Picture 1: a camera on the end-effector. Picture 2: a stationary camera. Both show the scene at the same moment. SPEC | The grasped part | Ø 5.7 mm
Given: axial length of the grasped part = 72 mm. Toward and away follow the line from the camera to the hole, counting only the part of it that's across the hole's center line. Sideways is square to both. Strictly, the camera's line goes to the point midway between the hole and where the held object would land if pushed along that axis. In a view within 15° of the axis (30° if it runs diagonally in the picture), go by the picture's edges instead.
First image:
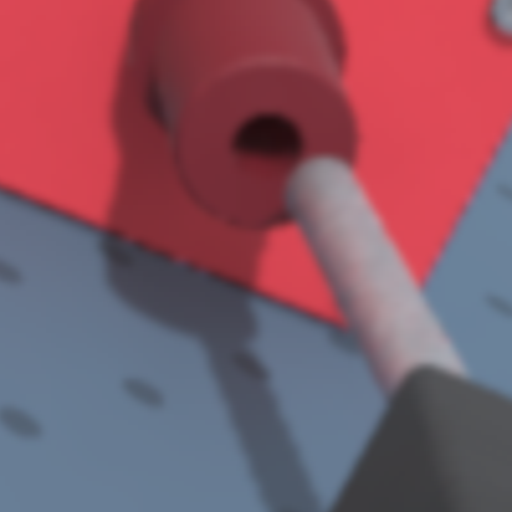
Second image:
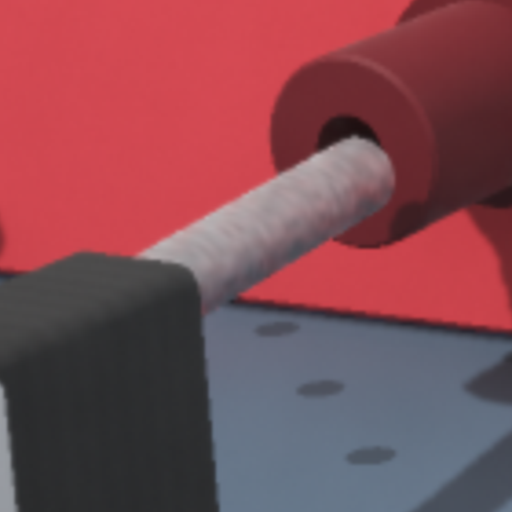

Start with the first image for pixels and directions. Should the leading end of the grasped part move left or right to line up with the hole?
left

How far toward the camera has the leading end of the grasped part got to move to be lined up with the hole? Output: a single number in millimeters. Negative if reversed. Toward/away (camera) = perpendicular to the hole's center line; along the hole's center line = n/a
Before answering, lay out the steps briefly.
The first image: leading end at [318, 188], hole at [267, 146]
The second image: leading end at [362, 173], hole at [350, 153]
Let g be the gap along the axis, d the offset away from the first image's camera, and s the offset to the right in the first image
s ≈ 2.8 mm
In the first image it looks 4.3 mm out along the axis: 0.42 g + 0.91 d - 0.02 s = 4.3
In the second image it looks -0.2 mm out along the axis: 0.61 g - 0.26 d - 0.75 s = -0.2
Solving: g = 4.3 mm, d = 2.8 mm
Answer: 2.8

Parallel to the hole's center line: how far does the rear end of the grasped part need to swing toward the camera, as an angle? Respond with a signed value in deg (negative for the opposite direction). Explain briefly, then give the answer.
If it were straight, the grasped part would be seen about 26° from end-on
It's seen about 32° from end-on
Its rear end leans 32 - 26 = 6° away from the camera, so its leading end points toward the camera
Answer: 6

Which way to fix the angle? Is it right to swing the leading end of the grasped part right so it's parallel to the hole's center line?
yes
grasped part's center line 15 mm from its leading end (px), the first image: [370, 284]
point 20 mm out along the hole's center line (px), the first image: [303, 259]
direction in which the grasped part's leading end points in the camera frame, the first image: [-0.15, -0.31, 0.94]
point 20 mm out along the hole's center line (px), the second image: [186, 226]
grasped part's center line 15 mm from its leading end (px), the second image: [262, 232]
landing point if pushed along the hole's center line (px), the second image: [394, 158]
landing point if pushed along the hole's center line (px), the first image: [310, 165]
